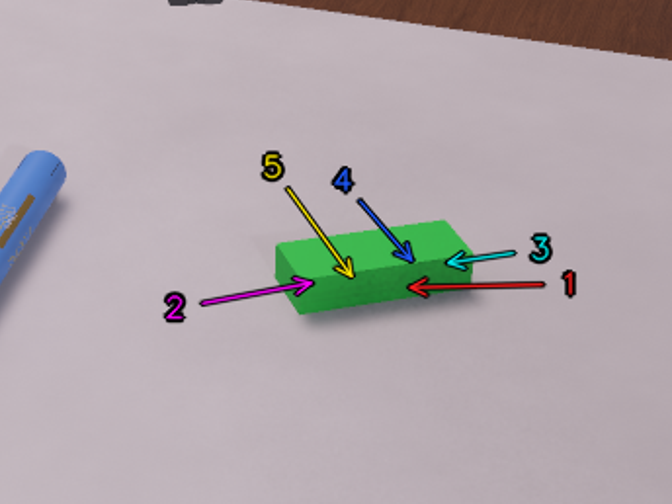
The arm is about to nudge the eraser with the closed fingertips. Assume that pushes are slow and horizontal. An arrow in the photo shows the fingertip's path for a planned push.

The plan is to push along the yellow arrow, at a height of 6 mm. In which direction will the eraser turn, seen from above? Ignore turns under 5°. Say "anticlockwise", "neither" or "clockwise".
anticlockwise
